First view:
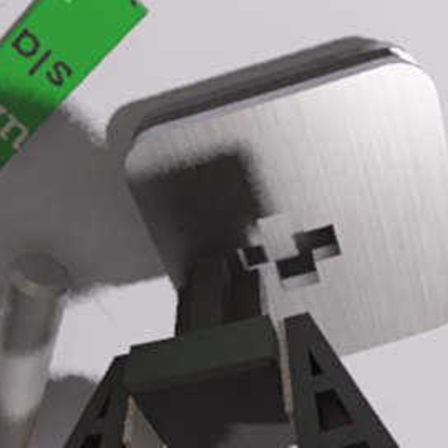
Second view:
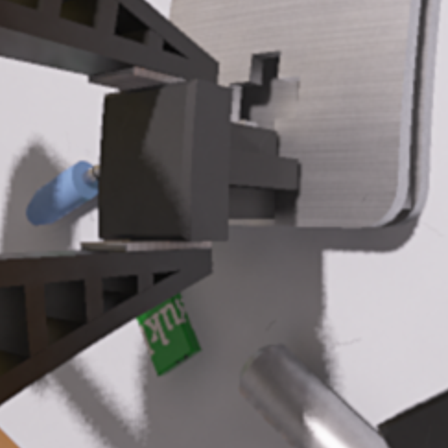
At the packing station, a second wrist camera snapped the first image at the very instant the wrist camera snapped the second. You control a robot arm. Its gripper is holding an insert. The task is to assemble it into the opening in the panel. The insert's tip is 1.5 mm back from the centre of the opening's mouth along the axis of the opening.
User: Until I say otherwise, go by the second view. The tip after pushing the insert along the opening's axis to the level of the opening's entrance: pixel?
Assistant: [268, 175]
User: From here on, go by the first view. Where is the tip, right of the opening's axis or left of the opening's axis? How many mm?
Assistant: 14 mm left
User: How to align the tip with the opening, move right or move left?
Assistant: right
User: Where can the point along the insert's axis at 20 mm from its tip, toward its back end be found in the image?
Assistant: [222, 360]
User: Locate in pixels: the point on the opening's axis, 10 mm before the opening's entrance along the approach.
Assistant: [295, 285]
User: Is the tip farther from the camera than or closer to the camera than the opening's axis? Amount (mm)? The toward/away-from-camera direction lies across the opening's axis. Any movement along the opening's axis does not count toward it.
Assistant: 6 mm farther
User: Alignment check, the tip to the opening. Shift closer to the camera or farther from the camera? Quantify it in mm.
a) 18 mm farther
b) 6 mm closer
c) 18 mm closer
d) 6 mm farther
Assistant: b
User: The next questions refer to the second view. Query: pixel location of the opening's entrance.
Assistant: [261, 99]
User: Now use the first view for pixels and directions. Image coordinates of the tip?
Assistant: [222, 288]
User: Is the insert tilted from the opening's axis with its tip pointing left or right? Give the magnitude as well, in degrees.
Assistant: 0°
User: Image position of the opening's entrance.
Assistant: [290, 252]
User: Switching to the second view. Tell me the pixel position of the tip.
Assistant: [264, 175]
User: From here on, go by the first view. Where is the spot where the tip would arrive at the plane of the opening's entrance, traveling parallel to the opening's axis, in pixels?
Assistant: [222, 283]
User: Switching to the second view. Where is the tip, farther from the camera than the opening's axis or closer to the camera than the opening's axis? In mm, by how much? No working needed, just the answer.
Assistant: 6 mm closer
